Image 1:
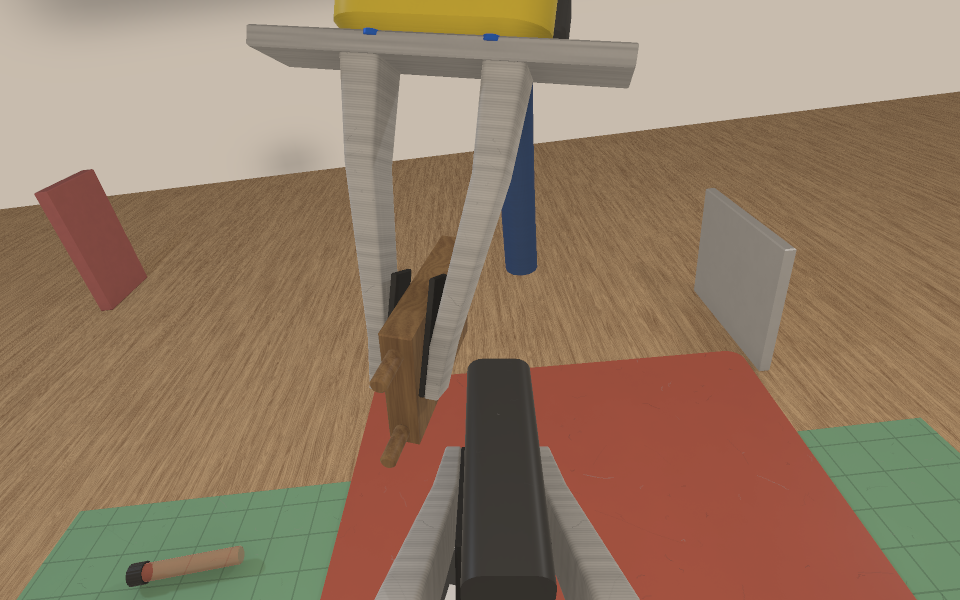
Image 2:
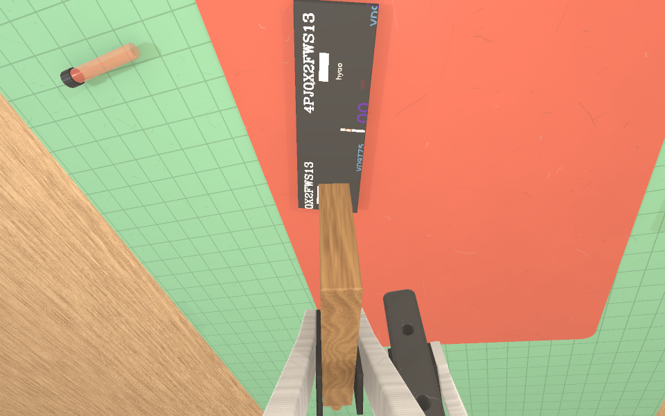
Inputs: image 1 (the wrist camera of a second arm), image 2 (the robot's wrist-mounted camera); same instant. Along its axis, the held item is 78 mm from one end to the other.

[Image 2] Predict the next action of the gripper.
Tilt the held item's rear end 13° left and 3° away from the camera, pivoting on its leading end. Move the held item 32.3 mm right and 7.6 mm towards the camera. Then push it straight in.
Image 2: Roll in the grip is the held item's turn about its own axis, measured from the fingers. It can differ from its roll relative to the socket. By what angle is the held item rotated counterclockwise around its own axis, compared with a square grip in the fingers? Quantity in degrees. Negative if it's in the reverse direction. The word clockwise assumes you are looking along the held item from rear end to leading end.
0
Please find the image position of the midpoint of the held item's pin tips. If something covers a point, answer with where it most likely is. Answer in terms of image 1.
(382, 427)
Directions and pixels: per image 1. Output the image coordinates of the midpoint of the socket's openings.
(499, 429)
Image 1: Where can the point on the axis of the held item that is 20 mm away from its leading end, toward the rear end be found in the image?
(406, 380)
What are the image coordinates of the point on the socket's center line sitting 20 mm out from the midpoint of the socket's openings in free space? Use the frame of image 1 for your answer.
(497, 381)
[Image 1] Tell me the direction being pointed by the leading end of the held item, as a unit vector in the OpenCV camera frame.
[-0.23, 0.54, -0.81]
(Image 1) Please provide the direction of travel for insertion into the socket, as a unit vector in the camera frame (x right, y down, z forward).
[0.00, 0.54, -0.84]
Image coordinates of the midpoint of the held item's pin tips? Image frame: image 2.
(334, 365)
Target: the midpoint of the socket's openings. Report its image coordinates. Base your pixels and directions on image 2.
(414, 362)
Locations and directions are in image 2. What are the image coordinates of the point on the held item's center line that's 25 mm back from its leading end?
(334, 332)
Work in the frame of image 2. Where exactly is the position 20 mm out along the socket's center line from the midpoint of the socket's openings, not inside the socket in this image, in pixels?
(410, 336)
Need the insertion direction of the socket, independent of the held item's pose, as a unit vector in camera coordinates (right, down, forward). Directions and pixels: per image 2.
[0.22, 0.76, 0.61]
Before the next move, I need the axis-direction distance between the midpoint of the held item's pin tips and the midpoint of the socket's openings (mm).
2.6
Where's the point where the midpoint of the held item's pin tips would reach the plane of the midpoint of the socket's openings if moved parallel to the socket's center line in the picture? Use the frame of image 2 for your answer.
(335, 368)
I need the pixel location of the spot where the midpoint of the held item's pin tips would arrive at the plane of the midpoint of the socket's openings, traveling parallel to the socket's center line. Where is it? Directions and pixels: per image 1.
(381, 434)
